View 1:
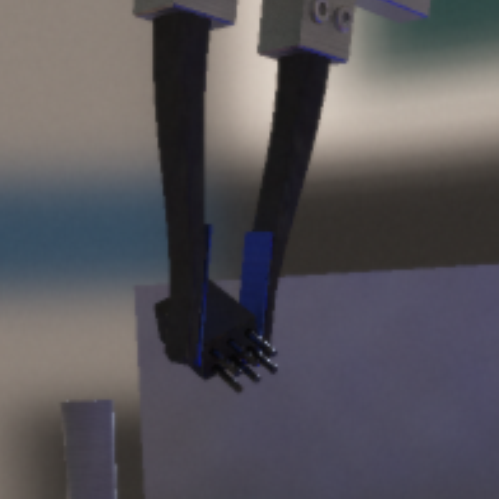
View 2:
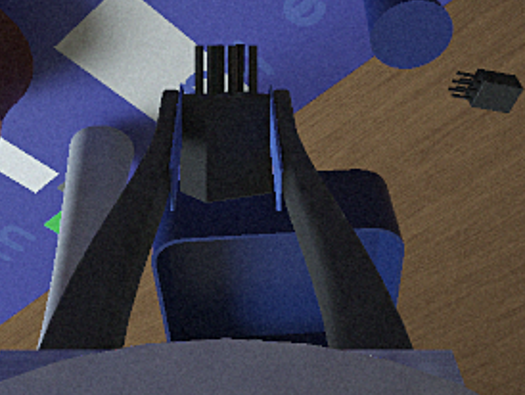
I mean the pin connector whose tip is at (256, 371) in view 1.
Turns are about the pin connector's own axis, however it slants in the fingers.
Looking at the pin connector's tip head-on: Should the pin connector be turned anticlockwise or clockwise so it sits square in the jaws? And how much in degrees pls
Clockwise, 31 degrees

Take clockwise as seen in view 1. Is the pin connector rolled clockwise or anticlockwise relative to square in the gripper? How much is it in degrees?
Anticlockwise, 31 degrees

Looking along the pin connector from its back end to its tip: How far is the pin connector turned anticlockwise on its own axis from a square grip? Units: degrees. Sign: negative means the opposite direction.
-31
